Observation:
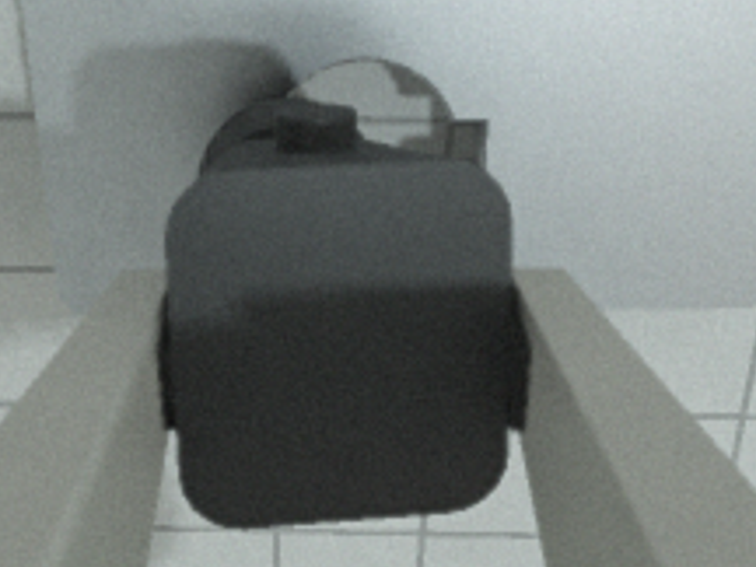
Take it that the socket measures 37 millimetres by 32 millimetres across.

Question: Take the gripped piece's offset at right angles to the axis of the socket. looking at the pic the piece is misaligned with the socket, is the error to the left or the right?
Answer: to the left
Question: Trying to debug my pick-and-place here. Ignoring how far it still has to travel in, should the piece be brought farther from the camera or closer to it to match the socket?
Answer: Closer
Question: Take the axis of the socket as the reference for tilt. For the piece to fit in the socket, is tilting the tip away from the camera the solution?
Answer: No
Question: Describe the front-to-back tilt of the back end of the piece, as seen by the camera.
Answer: Leaning toward the camera
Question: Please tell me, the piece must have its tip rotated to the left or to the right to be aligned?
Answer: To the right.
